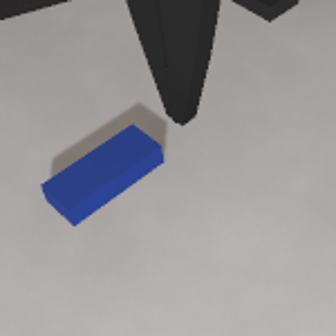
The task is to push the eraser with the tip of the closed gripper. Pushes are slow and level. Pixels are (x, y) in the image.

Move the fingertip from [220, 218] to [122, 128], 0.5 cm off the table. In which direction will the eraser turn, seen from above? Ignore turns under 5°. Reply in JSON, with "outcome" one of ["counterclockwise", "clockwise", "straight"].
{"outcome": "counterclockwise"}
